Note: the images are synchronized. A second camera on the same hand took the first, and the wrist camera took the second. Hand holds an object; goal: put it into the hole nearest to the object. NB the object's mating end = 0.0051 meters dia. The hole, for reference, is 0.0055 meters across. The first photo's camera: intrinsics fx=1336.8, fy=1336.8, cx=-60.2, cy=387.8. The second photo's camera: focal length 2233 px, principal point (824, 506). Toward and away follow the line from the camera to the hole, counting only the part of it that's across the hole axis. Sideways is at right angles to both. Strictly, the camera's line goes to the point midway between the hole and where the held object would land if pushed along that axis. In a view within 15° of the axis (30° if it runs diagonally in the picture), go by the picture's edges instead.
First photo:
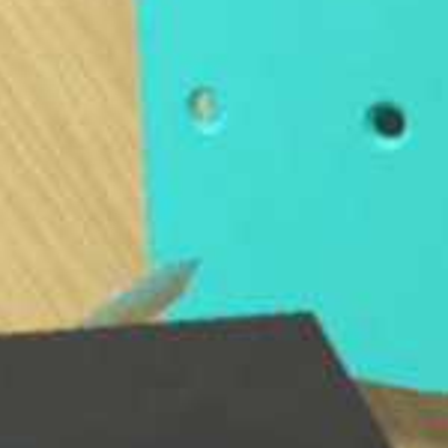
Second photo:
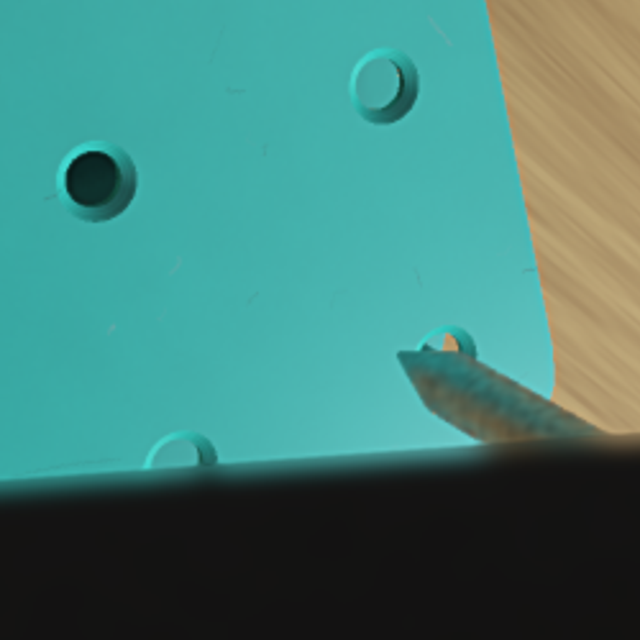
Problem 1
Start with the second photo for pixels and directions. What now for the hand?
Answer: It's lined up and straight, so push it straight in.
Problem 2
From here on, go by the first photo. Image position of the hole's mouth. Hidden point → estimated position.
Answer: (386, 125)
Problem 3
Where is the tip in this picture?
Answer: (197, 260)
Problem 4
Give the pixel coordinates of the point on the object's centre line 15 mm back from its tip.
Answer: (135, 305)
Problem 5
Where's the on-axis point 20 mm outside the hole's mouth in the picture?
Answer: (332, 164)
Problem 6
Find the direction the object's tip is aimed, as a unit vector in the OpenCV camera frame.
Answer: [0.62, -0.41, 0.67]
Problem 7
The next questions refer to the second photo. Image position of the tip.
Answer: (400, 355)
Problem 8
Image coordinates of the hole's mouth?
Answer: (97, 181)
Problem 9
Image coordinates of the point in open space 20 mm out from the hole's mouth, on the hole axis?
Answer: (183, 231)
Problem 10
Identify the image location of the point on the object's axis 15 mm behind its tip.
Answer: (502, 414)
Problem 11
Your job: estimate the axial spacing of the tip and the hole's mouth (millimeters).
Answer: 59.9
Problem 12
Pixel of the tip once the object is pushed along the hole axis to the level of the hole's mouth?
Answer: (99, 181)
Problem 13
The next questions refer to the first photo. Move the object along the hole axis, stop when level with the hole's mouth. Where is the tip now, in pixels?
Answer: (385, 125)
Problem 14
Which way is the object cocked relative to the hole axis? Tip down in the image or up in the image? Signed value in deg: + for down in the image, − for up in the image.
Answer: 0
